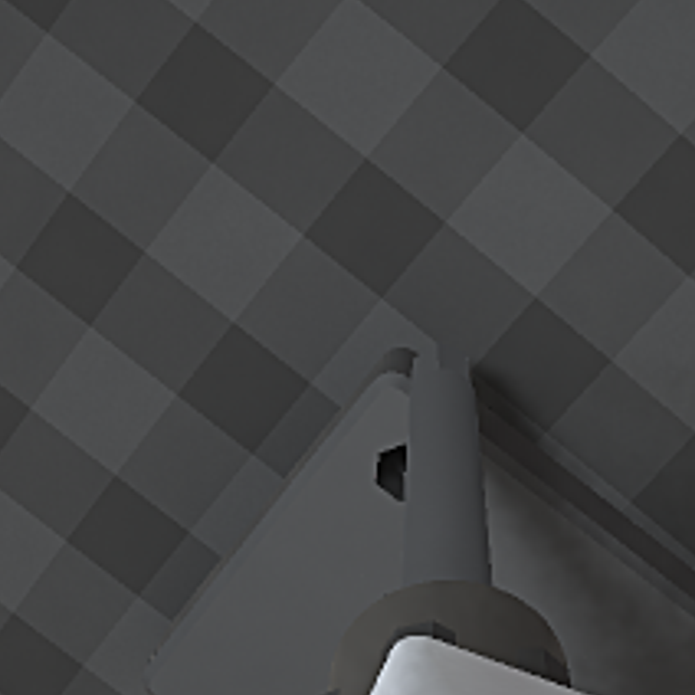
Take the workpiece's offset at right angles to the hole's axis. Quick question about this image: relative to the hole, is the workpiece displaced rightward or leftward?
It's displaced rightward.
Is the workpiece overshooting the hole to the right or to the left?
right
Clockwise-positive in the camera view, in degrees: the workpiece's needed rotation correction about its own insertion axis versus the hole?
15°
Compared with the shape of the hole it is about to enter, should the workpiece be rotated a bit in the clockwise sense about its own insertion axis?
Yes
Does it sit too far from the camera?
No.
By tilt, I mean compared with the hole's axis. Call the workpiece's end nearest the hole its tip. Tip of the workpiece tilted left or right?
Left
